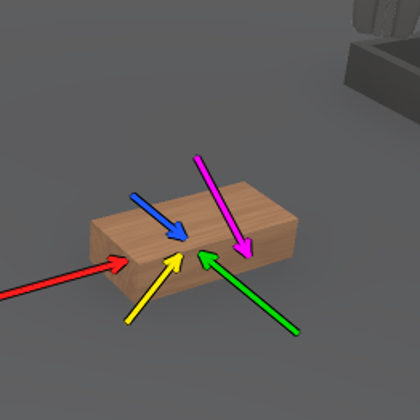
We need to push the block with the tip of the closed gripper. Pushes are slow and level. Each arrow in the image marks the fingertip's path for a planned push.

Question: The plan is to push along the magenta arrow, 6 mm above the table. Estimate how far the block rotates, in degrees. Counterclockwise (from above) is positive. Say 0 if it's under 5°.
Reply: -49

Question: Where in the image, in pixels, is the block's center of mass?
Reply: [193, 239]

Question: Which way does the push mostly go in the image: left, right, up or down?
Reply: down

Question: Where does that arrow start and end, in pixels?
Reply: From [197, 158] to [248, 254]
